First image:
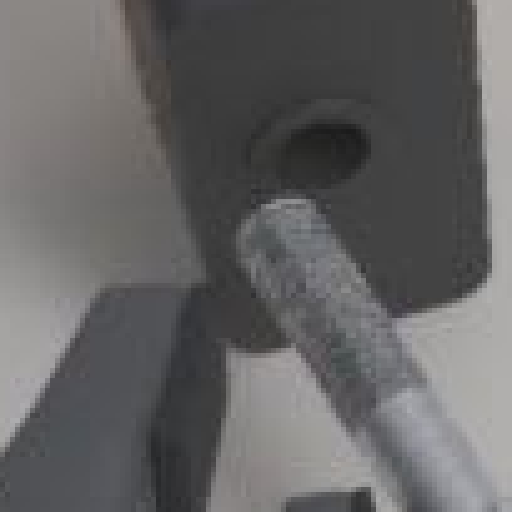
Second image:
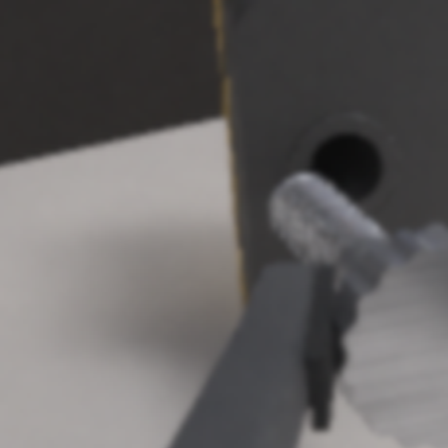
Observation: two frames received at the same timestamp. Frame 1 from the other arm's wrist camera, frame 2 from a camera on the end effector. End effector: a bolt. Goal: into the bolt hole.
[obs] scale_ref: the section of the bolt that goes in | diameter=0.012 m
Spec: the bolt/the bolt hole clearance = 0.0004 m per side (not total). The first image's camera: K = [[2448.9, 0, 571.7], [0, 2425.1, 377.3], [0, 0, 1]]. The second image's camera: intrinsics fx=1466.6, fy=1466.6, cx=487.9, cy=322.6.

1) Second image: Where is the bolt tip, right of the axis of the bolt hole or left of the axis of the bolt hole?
left
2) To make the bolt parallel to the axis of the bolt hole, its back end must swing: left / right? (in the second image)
left
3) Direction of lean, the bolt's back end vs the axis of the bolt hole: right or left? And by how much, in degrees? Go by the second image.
right, 10°
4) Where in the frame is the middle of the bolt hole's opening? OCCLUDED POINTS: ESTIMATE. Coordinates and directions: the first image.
(322, 155)
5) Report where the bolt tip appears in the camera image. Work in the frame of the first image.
(275, 229)
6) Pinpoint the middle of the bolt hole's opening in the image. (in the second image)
(346, 168)
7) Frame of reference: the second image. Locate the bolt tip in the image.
(302, 208)
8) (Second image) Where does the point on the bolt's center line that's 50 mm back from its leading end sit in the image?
(405, 306)
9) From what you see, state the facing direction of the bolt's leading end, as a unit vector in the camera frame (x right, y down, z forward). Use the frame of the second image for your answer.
[-0.39, -0.34, 0.86]
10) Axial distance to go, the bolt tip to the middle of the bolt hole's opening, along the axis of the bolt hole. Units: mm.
6.1 mm
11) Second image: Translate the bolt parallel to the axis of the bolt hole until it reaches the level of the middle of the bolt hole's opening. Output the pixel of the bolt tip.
(299, 198)
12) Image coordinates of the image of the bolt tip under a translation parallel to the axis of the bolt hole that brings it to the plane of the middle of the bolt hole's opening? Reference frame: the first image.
(263, 195)
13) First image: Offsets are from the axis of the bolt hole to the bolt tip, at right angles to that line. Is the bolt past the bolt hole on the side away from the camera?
Yes
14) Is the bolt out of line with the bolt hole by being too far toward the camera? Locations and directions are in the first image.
No
